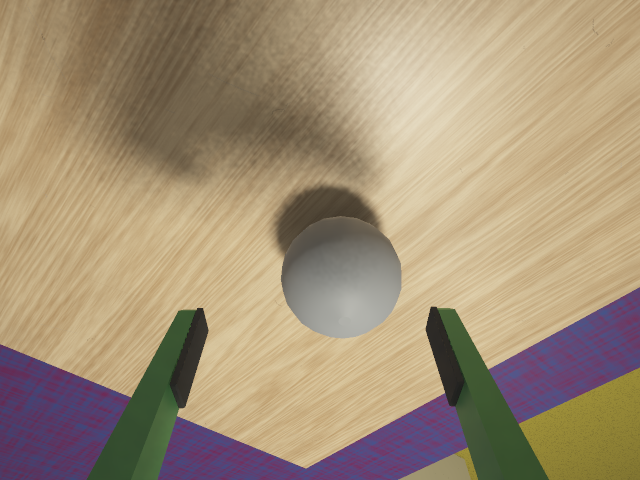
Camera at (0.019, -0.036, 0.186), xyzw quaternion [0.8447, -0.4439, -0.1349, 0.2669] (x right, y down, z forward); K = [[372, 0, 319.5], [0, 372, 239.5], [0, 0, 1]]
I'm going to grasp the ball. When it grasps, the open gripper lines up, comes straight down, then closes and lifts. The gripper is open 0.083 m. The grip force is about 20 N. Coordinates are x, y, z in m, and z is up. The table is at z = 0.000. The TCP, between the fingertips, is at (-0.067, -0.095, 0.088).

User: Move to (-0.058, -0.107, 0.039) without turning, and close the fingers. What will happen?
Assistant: It slips out as the fingers close.

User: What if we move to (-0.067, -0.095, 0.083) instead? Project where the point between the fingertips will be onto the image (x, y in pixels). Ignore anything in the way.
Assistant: (317, 309)

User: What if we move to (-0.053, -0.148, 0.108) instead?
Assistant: (459, 394)

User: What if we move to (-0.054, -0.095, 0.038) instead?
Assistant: (332, 223)

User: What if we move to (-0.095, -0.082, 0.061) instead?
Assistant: (257, 298)
